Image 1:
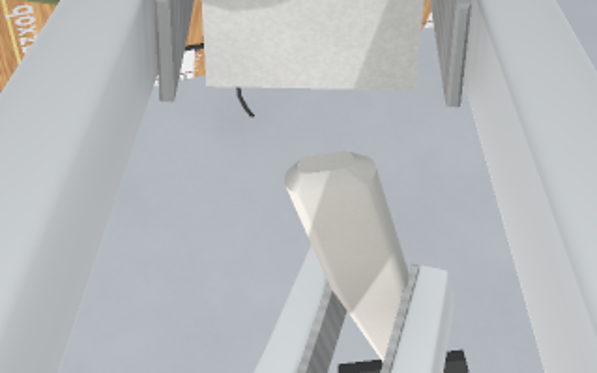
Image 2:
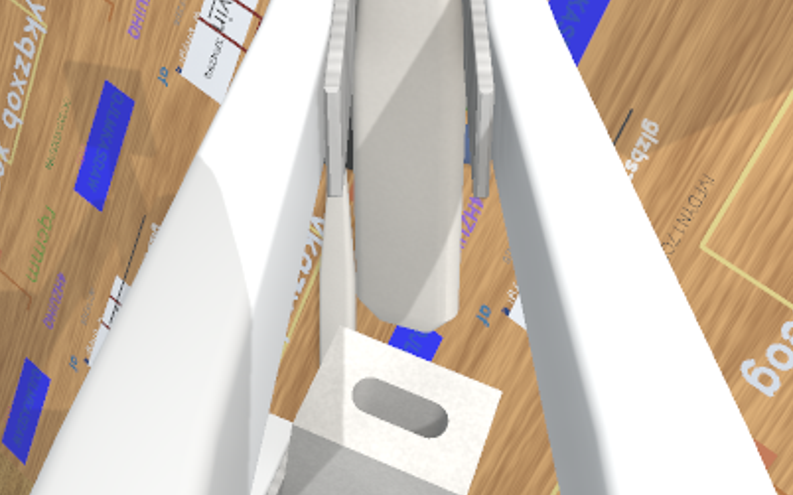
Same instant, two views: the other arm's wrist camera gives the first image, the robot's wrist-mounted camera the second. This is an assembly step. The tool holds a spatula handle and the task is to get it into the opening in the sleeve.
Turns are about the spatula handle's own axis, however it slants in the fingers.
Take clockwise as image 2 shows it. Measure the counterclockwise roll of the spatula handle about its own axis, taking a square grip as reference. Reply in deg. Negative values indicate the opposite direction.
-21
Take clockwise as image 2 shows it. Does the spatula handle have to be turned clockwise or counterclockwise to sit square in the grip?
Counterclockwise
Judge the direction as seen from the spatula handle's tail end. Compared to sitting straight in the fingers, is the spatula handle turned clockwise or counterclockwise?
Clockwise
